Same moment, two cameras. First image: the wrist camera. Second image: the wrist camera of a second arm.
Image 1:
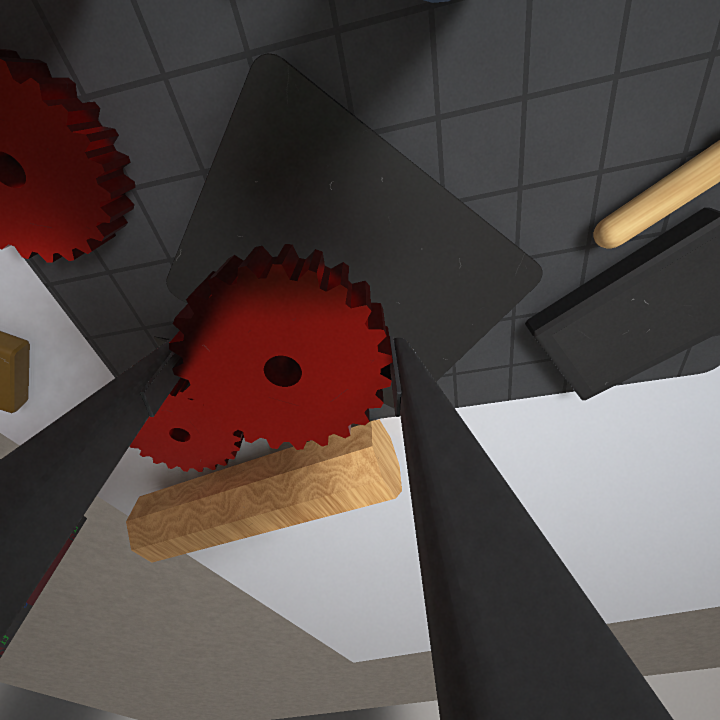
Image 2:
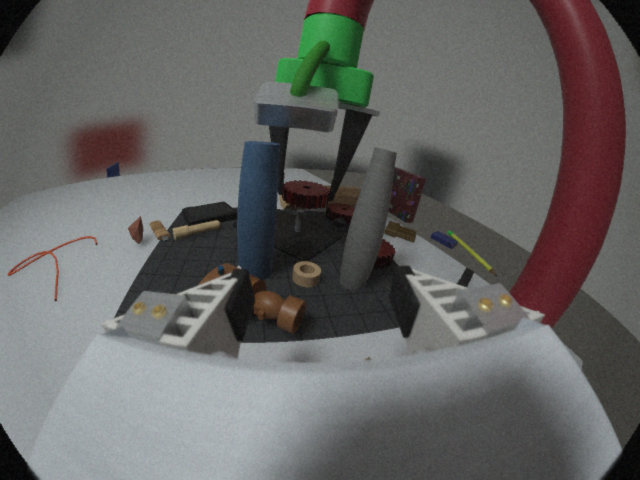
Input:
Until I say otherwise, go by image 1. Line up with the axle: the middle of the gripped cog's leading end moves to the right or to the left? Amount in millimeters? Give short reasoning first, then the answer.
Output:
Leading end at (292, 341), axle at (309, 314)
Gap along the axis ≈ 15.0 mm
Pushed straight on, it lands at (298, 315)
Its miss has a component of 10.4 px to the left
Scale that way ≈ 3.18 px/mm
Offset = 10.4 / 3.18 = 3.3 mm
Answer: 3.3 mm right

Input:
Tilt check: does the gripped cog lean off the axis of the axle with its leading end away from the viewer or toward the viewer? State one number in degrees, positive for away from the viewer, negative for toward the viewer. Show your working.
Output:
If it were straight, the gripped cog would be seen about 35° from end-on
It's seen about 31° from end-on
Its rear end leans 35 - 31 = 4° toward the viewer, so its leading end points away from the viewer
Answer: 4

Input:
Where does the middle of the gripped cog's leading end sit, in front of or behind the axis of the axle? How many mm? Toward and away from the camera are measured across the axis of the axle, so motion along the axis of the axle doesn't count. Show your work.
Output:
Image 1: leading end at (292, 341), axle at (309, 314)
Image 2: leading end at (305, 199), axle at (300, 210)
Let g be the gap along the axis, d the offset away from image 1's camera, and s the offset to the right in image 1
s ≈ -3.3 mm
In image 1 it looks 8.7 mm out along the axis: 0.51 g + 0.86 d + 0.02 s = 8.7
In image 2 it looks 14.2 mm out along the axis: 0.94 g + 0.33 d + 0.09 s = 14.2
Solving: g = 15.0 mm, d = 1.3 mm
Answer: 1.3 mm behind

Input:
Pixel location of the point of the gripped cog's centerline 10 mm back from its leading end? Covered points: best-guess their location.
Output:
(286, 360)

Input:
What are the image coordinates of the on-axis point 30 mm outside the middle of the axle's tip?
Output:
(297, 373)

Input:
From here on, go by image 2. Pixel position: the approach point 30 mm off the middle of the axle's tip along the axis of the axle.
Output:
(303, 187)

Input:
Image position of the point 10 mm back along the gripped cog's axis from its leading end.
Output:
(306, 191)

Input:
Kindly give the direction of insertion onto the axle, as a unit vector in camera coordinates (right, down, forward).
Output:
[-0.15, 0.88, 0.45]

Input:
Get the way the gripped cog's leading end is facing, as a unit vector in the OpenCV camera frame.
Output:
[-0.16, 0.84, 0.51]

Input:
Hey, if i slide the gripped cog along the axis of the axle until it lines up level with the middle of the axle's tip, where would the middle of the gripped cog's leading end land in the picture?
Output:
(303, 211)
